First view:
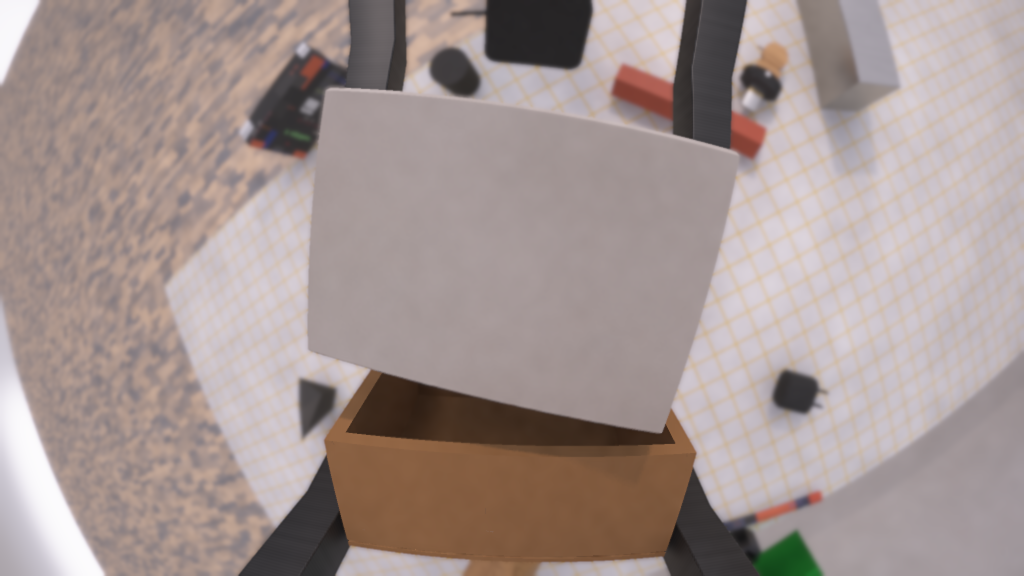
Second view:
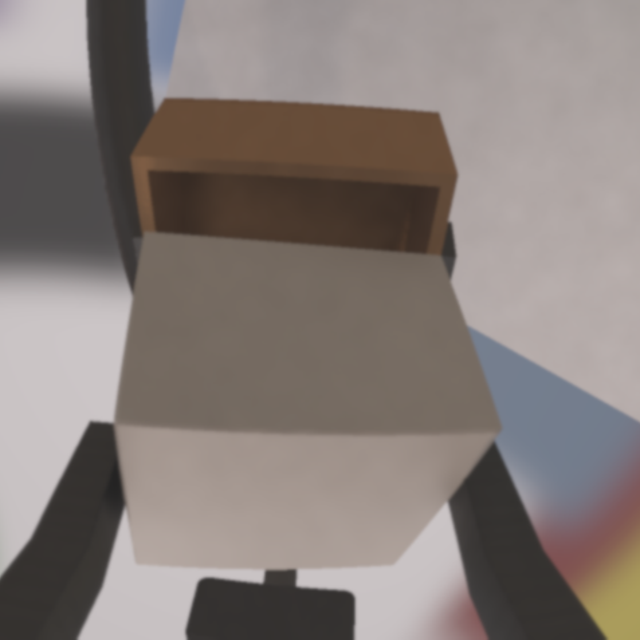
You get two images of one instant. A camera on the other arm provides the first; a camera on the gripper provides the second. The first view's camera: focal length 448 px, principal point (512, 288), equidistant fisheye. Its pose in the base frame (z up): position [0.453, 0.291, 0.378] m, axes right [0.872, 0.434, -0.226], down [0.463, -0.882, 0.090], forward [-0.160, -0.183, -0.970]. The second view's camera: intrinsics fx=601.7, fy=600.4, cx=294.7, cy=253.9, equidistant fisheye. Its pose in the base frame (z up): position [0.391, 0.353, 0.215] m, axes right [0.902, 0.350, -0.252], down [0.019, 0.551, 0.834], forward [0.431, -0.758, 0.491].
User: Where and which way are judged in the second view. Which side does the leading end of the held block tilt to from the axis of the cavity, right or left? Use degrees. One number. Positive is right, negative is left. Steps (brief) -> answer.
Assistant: Leading end at (276, 342)
30 mm back along its center line: (285, 467)
If it were straight, that would be at (262, 465)
The difference has a component of 23.0 px right
At about 5.6 px/mm, that's 23.0 / 5.6 = 4.1 mm
Its tail end leans asin(4.1 / 30) = 8° that way, so its leading end points left
Answer: -8
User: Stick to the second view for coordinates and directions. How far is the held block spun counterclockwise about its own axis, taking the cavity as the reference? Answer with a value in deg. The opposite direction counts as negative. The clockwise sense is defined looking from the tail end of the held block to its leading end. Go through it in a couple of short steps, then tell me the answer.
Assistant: Across its leading end, its midline runs from (145, 334) to (400, 348)
Matched to the cavity, that would run from (146, 345) to (404, 337)
So it's rolled about 8° clockwise
Answer: -8
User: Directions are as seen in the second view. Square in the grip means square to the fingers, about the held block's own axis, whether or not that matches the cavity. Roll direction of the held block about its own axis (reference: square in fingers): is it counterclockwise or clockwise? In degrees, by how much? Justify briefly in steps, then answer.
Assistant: Across its leading end, its midline runs from (145, 334) to (400, 348)
Square in the fingers, that would run from (147, 346) to (404, 336)
So it's rolled about 8° clockwise
Answer: 8° clockwise
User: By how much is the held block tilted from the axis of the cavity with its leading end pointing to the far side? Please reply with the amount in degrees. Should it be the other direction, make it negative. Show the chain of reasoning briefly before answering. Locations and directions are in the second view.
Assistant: If it were straight, the held block would be seen about 48° from end-on
It's seen about 49° from end-on
Its tail end leans 49 - 48 = 1° to the far side, so its leading end points to the near side
Answer: -1
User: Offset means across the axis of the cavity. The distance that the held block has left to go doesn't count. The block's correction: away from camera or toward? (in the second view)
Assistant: Toward the camera.
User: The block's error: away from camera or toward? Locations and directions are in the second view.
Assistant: Away from the camera.
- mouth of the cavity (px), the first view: (512, 369)
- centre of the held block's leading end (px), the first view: (505, 330)
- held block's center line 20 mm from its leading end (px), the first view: (523, 232)
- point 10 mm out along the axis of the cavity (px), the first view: (514, 327)
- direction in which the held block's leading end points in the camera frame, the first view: [-0.17, 0.94, 0.28]
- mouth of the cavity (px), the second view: (289, 286)
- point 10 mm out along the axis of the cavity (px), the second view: (285, 319)
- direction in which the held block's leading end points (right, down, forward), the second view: [-0.07, -0.65, 0.76]
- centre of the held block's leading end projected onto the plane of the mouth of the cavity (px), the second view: (281, 305)
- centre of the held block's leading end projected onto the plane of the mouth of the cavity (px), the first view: (504, 381)
